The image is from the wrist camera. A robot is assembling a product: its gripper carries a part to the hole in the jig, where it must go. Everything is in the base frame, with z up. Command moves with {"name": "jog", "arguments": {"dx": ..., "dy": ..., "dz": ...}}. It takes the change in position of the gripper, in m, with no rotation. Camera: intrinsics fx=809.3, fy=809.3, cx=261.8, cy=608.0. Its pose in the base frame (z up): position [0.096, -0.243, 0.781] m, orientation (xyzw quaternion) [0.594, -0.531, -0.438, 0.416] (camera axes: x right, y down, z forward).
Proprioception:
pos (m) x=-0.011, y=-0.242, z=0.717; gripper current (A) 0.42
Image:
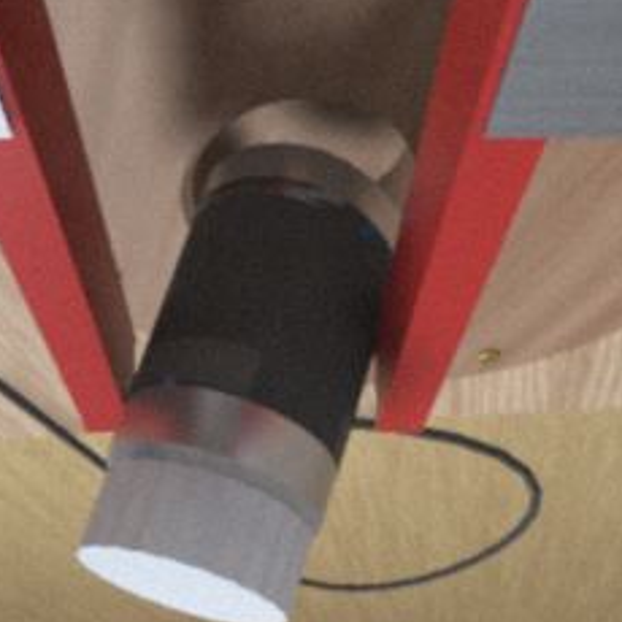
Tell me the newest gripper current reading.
0.42 A

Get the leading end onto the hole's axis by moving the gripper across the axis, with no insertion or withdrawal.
{"name": "jog", "arguments": {"dx": -0.004, "dy": 0.000, "dz": 0.000}}
